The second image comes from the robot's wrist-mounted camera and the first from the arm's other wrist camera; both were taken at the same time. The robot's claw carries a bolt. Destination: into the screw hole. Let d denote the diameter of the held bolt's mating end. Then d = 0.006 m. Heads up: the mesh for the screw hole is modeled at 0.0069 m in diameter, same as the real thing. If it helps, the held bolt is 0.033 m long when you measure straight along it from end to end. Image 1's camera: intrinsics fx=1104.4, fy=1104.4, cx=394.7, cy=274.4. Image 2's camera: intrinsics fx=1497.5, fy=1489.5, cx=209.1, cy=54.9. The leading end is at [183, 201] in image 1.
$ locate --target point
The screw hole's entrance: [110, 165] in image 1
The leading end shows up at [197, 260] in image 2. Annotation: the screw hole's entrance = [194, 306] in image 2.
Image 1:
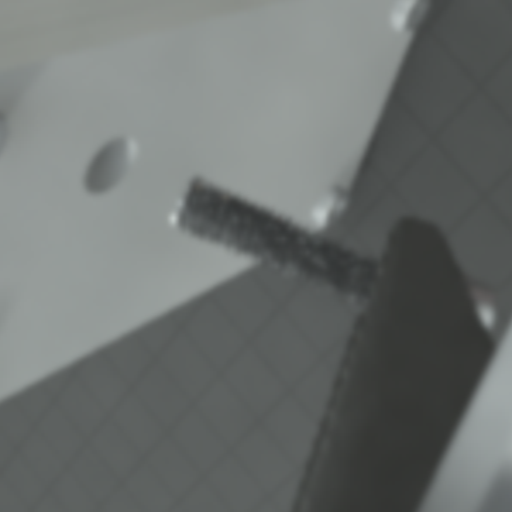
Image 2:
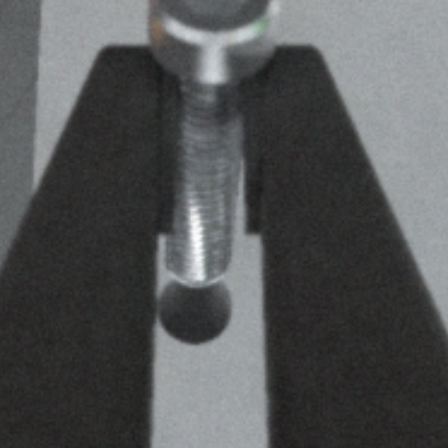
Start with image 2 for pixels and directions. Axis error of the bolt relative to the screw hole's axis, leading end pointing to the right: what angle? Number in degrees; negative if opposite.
0
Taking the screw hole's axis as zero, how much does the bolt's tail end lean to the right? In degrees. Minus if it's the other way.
0
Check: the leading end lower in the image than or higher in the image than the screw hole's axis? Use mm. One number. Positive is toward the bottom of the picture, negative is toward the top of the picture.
-2
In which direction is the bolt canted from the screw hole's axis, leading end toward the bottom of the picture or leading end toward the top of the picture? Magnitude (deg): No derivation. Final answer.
Down, 22°
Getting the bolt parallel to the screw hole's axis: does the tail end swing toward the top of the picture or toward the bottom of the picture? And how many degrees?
Down, 22°
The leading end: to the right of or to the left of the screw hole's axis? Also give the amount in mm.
0 mm
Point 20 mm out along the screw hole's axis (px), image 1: [258, 278]
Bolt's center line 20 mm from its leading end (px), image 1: [366, 281]
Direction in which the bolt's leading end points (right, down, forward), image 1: [-0.92, -0.40, -0.03]
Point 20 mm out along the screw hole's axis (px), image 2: [203, 255]
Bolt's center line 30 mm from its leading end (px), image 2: [212, 18]
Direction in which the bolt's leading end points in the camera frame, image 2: [-0.04, 0.68, 0.74]
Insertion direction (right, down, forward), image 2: [-0.04, 0.36, 0.93]
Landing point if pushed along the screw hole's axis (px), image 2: [194, 279]
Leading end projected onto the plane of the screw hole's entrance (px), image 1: [128, 159]
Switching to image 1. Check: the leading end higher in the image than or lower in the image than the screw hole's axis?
Higher
